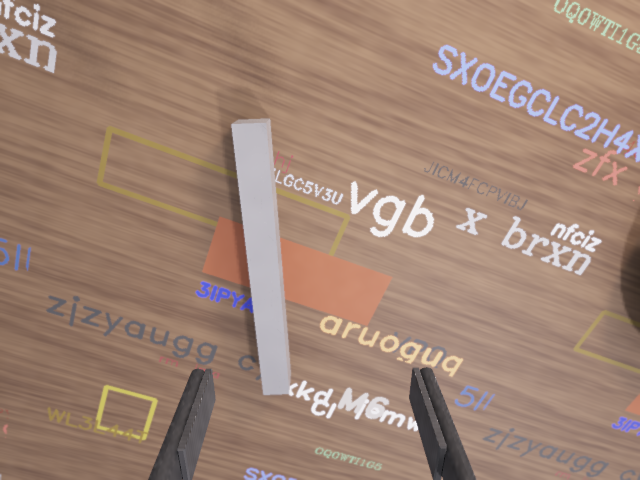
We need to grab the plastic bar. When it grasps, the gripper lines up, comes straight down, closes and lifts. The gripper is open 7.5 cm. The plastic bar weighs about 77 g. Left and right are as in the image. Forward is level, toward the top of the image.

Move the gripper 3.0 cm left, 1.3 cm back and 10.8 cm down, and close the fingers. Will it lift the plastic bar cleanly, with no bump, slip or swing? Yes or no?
No
